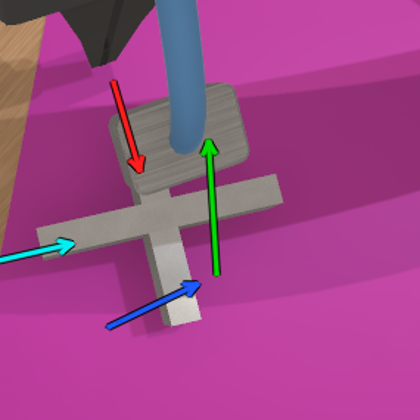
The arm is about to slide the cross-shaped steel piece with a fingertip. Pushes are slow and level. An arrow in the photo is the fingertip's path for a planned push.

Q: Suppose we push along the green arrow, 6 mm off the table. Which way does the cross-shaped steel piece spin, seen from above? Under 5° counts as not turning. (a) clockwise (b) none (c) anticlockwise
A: c
